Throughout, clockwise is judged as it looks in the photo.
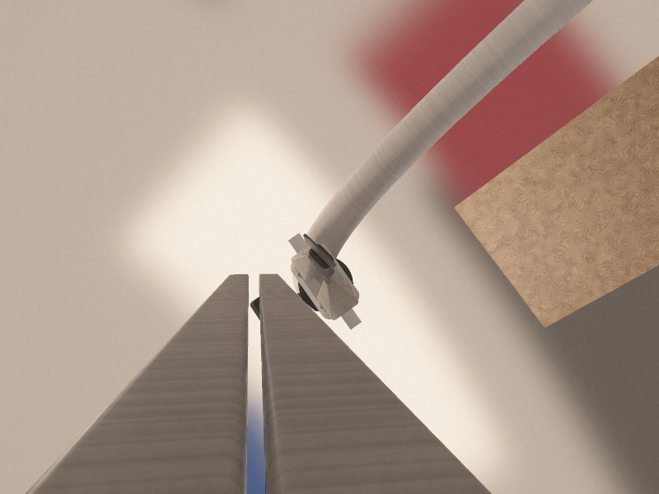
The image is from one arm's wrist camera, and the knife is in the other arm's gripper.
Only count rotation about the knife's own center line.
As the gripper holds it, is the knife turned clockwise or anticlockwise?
anticlockwise
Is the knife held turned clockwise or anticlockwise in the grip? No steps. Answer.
anticlockwise
